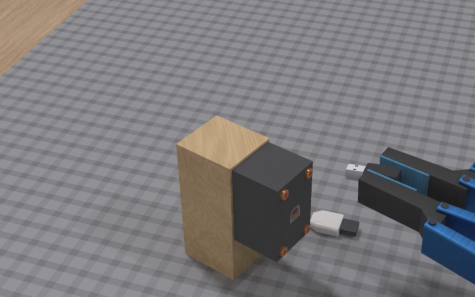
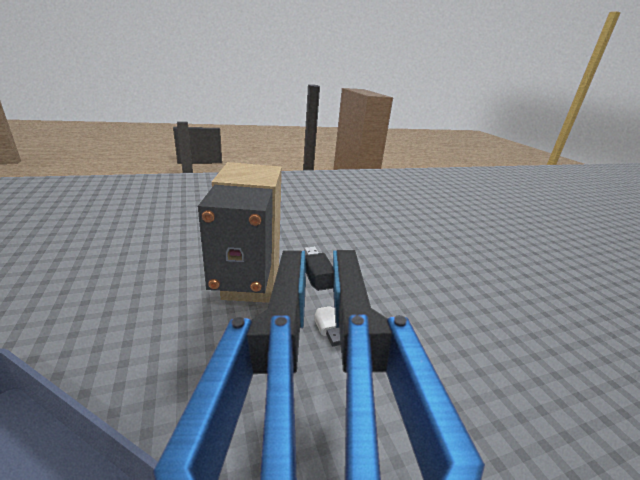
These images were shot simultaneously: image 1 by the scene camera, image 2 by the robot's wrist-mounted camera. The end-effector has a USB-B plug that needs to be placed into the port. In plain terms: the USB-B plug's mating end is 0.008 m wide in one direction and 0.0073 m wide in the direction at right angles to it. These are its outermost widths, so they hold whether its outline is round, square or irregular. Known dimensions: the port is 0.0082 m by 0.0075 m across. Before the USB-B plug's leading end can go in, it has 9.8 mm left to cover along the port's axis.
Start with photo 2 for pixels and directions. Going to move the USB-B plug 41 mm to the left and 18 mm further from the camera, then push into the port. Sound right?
No. Tilt the USB-B plug's back end 11° to the left and 10° further from the camera, pivoting on its tip. Twist it 5° clockwise, as seen from its back end. Then make that move, and push it straight in.
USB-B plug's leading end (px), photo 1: (347, 170)
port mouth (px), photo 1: (295, 213)
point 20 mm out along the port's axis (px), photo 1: (322, 226)
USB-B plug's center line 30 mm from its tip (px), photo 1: (393, 177)
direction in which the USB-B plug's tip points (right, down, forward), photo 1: [-0.89, -0.13, 0.44]
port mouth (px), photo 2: (234, 254)
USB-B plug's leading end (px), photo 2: (310, 253)
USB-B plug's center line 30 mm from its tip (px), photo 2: (323, 278)
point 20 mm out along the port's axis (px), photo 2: (226, 274)
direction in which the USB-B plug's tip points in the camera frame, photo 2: [-0.25, -0.37, 0.90]
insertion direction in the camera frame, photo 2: [-0.02, -0.48, 0.87]
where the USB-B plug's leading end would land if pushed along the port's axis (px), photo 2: (310, 244)
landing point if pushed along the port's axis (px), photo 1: (334, 165)
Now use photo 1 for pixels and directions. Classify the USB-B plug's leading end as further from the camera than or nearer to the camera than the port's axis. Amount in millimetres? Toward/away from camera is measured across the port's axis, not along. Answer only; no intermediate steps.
further, 24 mm
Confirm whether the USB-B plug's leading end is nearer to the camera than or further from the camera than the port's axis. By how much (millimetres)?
further, 24 mm
